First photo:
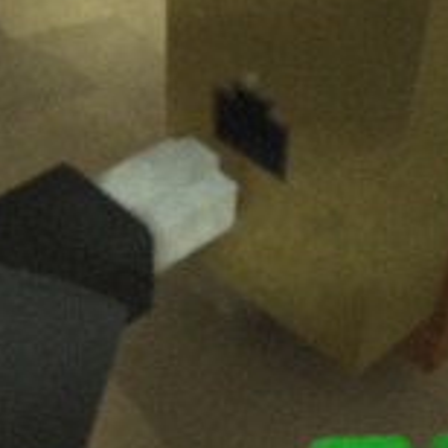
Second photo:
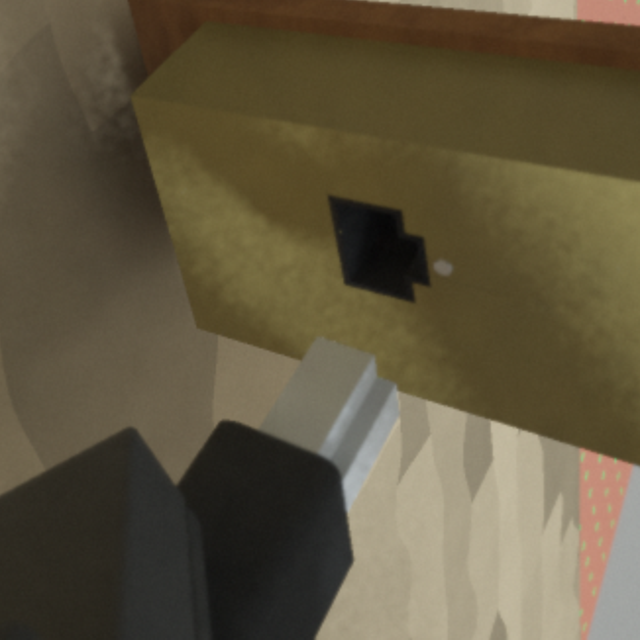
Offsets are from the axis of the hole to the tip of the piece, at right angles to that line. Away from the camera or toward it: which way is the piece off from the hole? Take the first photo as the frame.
toward

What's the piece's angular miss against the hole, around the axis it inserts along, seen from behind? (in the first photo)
3 degrees clockwise

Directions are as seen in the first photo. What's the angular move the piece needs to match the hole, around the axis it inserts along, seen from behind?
3 degrees counterclockwise

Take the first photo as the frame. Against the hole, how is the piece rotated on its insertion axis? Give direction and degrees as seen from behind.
Clockwise 3°

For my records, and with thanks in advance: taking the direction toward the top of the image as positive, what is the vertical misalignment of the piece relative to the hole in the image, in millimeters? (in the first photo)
-2 mm

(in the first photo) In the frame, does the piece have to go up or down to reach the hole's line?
It has to go up in the frame.

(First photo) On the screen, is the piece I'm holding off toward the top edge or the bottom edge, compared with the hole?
bottom
